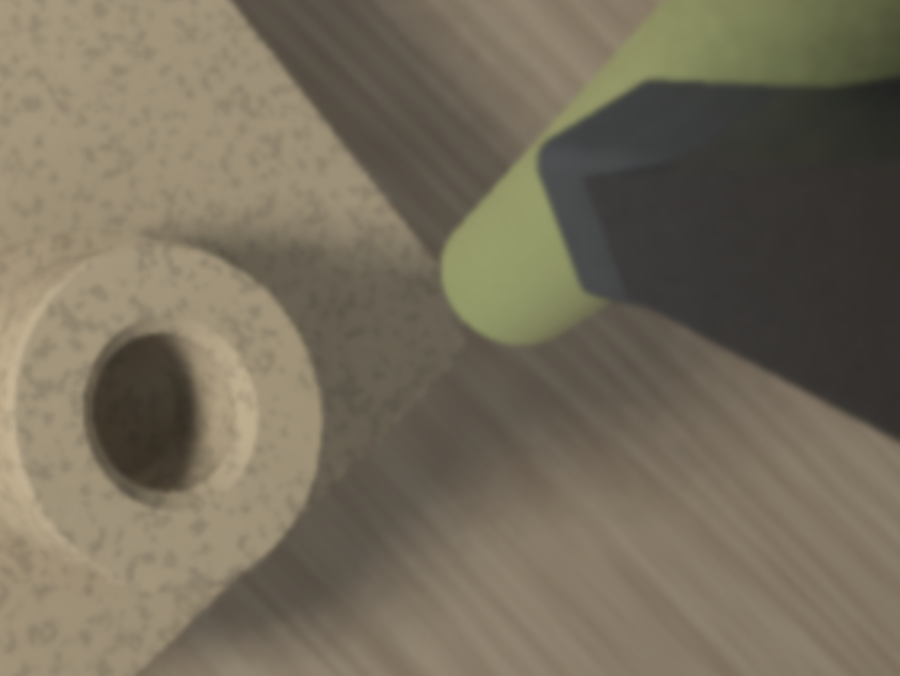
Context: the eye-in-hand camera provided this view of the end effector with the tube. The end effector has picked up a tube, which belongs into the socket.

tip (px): (511, 277)
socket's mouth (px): (171, 411)
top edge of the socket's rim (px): (165, 331)
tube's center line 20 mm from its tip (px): (606, 196)
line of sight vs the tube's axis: 21°
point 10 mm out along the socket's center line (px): (236, 417)
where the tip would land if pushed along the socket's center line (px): (486, 279)
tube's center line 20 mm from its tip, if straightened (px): (731, 255)
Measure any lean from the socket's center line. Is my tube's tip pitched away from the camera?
Yes.
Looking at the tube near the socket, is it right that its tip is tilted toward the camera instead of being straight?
No
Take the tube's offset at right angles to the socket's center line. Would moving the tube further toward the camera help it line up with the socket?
Yes
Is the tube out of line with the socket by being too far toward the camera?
No
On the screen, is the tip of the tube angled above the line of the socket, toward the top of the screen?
No
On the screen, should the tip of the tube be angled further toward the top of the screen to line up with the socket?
Yes
